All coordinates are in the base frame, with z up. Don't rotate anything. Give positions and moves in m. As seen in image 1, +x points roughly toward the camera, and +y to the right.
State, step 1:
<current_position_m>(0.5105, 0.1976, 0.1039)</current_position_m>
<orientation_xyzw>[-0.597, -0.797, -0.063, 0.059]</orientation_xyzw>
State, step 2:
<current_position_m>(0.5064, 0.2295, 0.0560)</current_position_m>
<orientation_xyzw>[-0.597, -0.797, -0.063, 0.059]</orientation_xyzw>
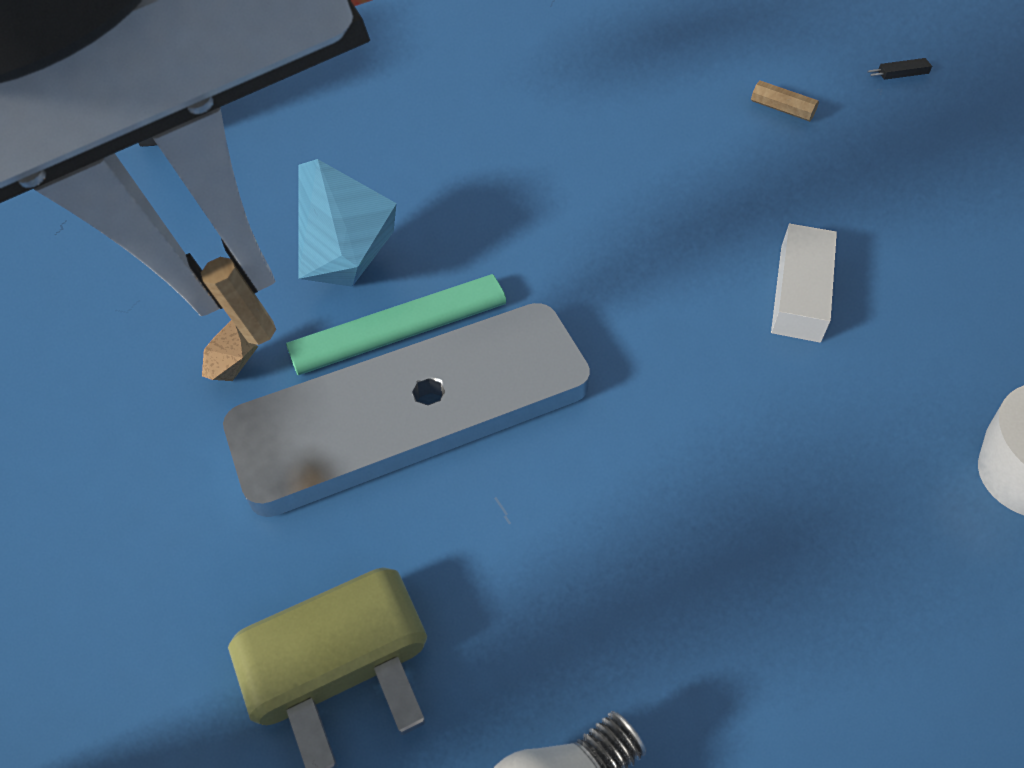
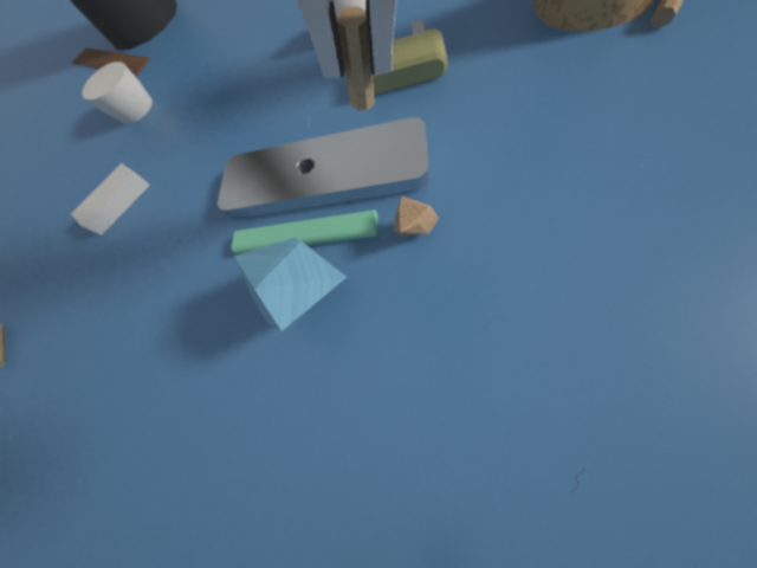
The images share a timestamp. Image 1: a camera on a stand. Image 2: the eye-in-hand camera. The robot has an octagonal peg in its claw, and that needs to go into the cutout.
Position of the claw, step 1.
(0.5105, 0.1976, 0.1039)
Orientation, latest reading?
[-0.597, -0.797, -0.063, 0.059]
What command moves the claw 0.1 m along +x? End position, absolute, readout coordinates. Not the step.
(0.6064, 0.2295, 0.0560)
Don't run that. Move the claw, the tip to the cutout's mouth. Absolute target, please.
(0.5068, 0.2703, 0.0216)
